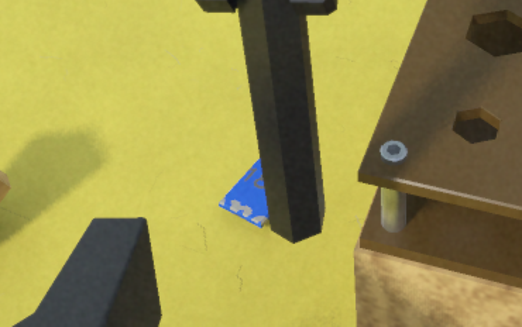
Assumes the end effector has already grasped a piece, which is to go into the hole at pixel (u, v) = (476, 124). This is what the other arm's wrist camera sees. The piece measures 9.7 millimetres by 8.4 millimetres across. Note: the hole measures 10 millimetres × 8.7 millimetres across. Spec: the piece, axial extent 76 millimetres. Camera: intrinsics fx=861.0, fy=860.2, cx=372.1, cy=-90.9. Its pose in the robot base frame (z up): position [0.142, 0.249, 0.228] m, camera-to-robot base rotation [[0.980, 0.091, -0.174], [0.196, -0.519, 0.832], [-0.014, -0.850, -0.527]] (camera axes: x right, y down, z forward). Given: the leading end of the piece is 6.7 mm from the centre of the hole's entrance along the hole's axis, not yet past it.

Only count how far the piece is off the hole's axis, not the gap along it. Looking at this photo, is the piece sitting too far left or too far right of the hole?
It's sitting too far left.
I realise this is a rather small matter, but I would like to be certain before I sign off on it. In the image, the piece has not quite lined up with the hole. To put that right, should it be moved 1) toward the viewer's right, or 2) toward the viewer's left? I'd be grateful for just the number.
1
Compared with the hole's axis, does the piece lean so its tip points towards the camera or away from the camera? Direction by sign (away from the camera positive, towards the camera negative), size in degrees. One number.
0
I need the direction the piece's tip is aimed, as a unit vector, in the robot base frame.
[0.02, 0.00, -1.00]
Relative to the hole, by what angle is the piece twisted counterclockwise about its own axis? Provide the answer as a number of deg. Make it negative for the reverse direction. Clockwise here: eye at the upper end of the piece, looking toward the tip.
+12
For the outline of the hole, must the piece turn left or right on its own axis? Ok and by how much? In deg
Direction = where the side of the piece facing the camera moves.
12 degrees left
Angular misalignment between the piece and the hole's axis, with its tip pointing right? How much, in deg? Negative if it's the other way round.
+1
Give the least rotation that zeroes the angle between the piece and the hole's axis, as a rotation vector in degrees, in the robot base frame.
[0, 1, 0]
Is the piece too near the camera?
Yes
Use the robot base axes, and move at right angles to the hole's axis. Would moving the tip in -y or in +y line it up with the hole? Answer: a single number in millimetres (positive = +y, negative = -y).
+33.2
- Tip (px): [298, 219]
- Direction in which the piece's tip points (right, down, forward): [0.04, 0.85, 0.52]
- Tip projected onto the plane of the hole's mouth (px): [300, 245]
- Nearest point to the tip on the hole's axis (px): [478, 99]
